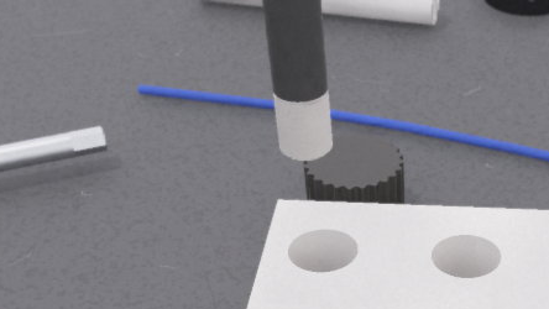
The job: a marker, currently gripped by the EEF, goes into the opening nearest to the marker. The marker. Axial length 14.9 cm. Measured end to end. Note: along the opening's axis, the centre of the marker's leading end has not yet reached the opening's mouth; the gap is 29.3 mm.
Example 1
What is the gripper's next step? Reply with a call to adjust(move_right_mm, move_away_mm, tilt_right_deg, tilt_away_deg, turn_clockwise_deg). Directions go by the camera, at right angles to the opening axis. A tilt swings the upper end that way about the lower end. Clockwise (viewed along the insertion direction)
adjust(1.7, 1.2, 0, 0, 0)
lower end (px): [306, 149]
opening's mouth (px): [323, 250]
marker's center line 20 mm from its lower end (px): [298, 66]
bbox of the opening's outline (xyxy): [287, 229, 358, 272]
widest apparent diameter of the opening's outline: 70 px
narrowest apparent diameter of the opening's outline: 43 px
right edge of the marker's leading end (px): [328, 147]
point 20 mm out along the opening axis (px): [316, 180]
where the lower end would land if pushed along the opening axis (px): [316, 253]
